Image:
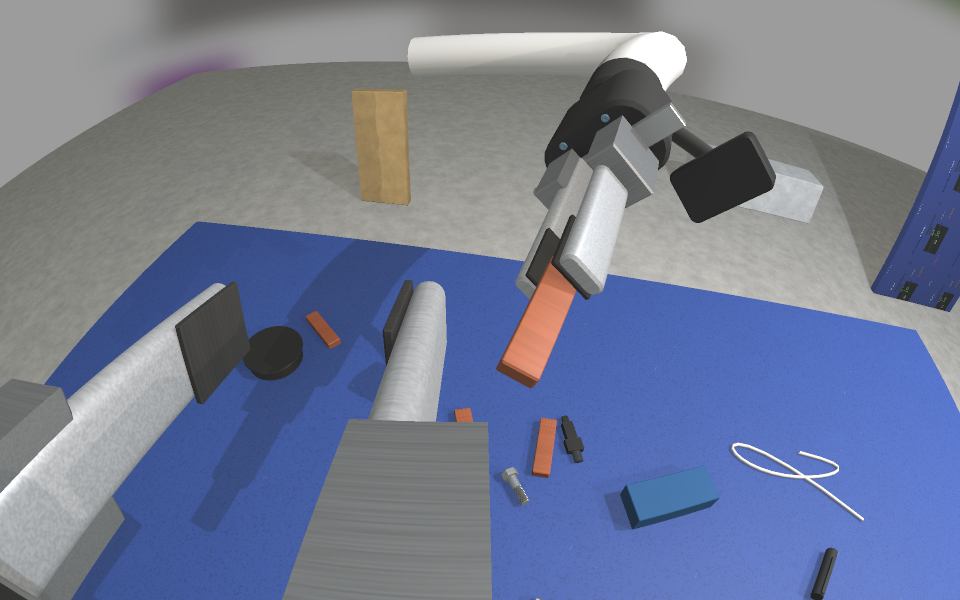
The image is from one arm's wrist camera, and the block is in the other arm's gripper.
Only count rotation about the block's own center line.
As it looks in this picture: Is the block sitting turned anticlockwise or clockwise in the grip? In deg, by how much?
Anticlockwise, 25°

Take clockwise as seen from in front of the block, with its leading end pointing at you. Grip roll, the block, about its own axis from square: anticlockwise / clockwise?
Anticlockwise

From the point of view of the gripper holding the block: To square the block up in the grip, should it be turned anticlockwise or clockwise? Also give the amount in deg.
Anticlockwise, 25°

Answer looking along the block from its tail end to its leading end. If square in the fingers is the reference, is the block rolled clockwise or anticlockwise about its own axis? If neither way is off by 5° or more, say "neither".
Clockwise
